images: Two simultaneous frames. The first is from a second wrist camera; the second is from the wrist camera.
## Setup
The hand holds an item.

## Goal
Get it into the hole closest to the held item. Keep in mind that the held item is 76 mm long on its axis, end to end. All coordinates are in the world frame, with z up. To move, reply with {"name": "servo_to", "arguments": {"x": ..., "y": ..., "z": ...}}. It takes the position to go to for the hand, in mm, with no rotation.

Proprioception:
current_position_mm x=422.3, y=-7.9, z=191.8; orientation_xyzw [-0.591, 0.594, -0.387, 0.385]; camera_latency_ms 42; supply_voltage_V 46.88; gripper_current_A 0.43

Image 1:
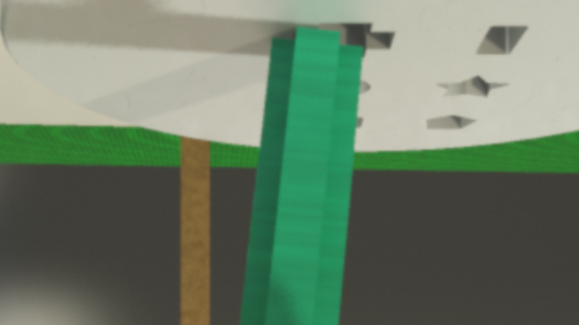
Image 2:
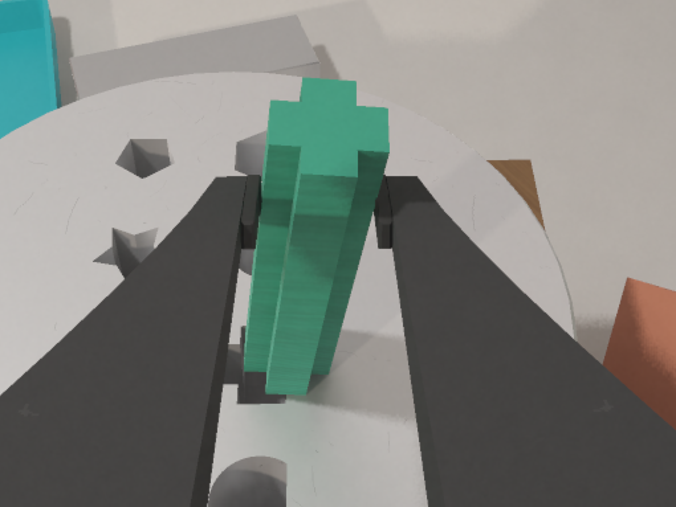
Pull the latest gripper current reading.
0.43 A
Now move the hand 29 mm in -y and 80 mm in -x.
{"name": "servo_to", "arguments": {"x": 342.3, "y": -36.9, "z": 191.8}}
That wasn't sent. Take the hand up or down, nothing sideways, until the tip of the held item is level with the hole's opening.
{"name": "servo_to", "arguments": {"x": 422.3, "y": -7.9, "z": 189.8}}
